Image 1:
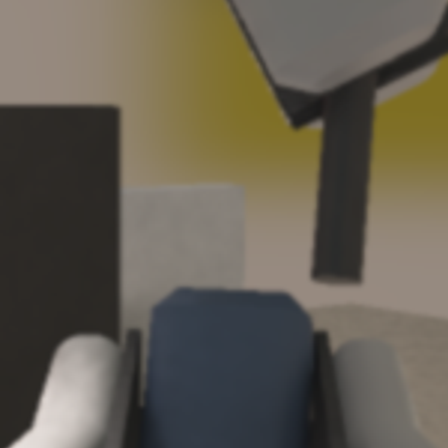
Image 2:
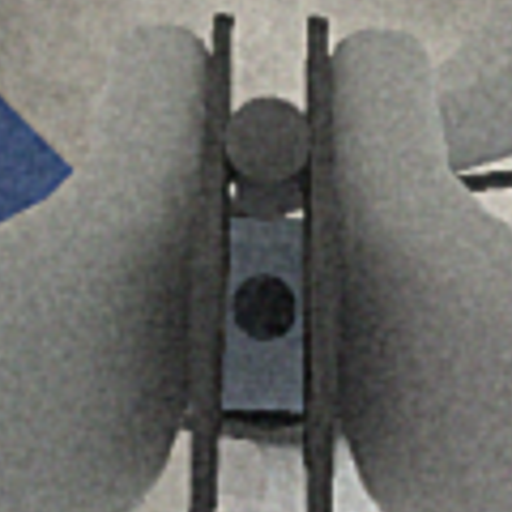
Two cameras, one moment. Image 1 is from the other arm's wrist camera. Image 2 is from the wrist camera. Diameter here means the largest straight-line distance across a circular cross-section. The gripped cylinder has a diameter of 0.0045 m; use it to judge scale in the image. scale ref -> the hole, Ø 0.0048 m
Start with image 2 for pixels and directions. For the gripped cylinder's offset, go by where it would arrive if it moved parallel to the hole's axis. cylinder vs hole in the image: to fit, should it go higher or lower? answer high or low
low
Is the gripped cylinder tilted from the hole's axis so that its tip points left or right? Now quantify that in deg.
7° left
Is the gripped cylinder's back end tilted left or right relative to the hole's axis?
right
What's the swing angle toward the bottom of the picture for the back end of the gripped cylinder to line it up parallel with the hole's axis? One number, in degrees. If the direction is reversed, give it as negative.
1
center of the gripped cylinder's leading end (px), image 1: [336, 281]
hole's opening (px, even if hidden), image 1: [240, 303]
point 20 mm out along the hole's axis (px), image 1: [256, 91]
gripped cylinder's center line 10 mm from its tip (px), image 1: [344, 168]
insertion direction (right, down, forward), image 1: [-0.08, 0.96, -0.25]
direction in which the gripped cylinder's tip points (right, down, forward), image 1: [-0.09, 0.99, -0.14]
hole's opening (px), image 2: [264, 307]
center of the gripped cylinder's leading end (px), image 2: [266, 190]
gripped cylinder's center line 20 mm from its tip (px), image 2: [267, 168]
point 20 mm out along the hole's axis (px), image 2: [227, 311]
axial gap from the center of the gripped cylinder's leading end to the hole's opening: 2.2 mm
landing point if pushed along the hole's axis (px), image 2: [270, 191]
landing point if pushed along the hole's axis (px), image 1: [335, 305]
